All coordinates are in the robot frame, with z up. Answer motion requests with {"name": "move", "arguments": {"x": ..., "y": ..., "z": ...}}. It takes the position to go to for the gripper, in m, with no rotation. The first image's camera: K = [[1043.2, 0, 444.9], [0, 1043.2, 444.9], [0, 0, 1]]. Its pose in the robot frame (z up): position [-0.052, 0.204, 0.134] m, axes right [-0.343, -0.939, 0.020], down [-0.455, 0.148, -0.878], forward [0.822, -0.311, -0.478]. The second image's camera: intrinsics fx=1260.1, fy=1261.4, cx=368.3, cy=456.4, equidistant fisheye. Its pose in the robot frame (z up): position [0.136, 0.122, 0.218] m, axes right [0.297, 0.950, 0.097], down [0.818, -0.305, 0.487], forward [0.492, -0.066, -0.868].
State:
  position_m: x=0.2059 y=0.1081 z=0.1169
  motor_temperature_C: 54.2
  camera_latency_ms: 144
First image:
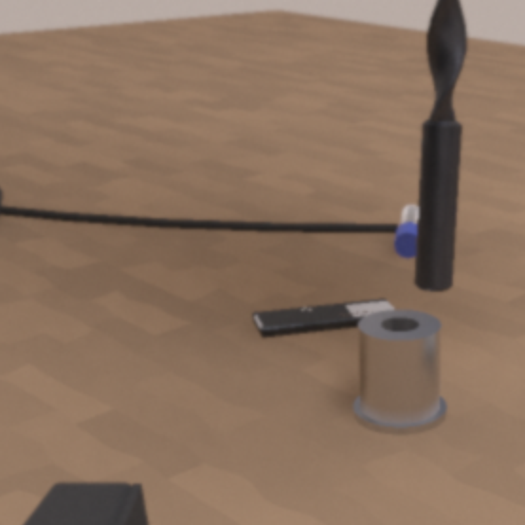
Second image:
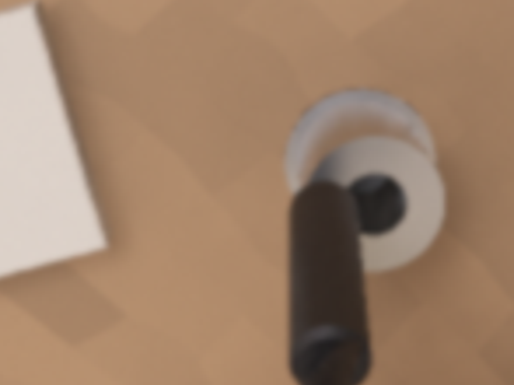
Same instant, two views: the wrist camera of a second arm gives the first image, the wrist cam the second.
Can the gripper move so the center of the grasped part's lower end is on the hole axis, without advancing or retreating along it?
{"name": "move", "arguments": {"x": 0.2119, "y": 0.1155, "z": 0.1169}}

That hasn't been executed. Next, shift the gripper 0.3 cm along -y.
{"name": "move", "arguments": {"x": 0.2059, "y": 0.1051, "z": 0.1169}}
